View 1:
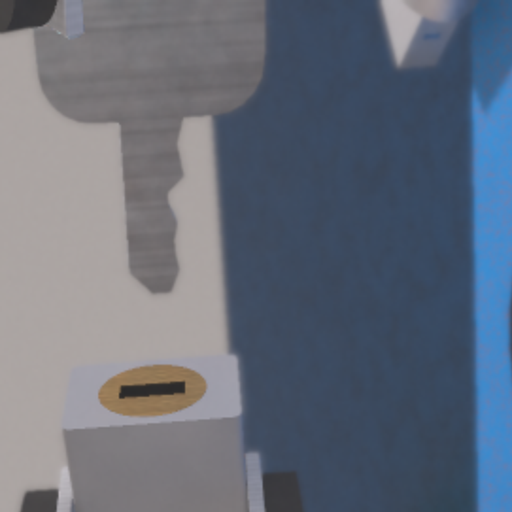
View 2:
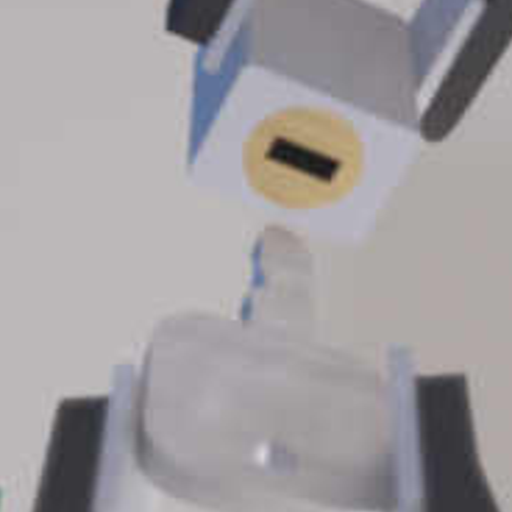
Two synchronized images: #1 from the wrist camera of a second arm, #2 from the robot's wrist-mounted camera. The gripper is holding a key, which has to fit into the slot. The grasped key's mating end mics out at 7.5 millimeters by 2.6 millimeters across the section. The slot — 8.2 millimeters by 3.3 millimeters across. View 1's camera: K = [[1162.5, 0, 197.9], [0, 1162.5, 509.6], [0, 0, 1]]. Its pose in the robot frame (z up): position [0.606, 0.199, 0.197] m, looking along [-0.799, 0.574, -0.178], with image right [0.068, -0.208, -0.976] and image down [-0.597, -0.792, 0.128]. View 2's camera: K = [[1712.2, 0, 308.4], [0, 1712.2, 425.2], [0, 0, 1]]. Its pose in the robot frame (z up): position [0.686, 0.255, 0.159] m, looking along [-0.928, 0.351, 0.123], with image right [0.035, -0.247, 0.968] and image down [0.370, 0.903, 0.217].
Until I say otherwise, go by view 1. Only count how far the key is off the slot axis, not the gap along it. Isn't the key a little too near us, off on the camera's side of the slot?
No
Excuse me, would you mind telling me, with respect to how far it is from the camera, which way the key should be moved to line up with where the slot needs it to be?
Nearer the camera
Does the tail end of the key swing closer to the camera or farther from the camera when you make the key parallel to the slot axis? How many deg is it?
5 deg farther
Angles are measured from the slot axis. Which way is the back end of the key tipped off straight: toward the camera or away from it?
The back end is tipped toward the camera.
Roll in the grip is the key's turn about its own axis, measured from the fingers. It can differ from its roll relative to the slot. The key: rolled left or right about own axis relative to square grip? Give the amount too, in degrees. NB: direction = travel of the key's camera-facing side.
24 deg left
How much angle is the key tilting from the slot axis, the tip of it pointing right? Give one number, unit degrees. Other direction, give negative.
-3
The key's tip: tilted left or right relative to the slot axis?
Left
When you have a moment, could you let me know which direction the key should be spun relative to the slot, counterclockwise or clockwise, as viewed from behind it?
Clockwise
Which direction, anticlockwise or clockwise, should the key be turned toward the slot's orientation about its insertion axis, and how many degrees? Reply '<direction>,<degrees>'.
clockwise,7
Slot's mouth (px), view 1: (152, 390)
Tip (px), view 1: (161, 288)
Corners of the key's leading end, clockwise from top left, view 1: (150, 284), (169, 282), (171, 292), (152, 294)
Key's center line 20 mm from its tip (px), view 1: (153, 124)
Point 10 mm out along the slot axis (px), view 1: (143, 315)
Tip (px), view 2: (275, 235)
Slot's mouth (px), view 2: (303, 159)
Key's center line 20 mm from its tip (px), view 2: (272, 342)
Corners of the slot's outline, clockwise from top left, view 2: (276, 134), (343, 161), (330, 184), (263, 157)
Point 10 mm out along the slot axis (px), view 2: (304, 212)
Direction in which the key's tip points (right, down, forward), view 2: [0.00, -0.60, 0.80]
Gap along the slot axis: 12 mm
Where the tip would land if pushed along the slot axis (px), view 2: (275, 169)
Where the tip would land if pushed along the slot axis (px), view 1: (170, 378)
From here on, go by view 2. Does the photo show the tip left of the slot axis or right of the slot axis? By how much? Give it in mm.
3 mm left
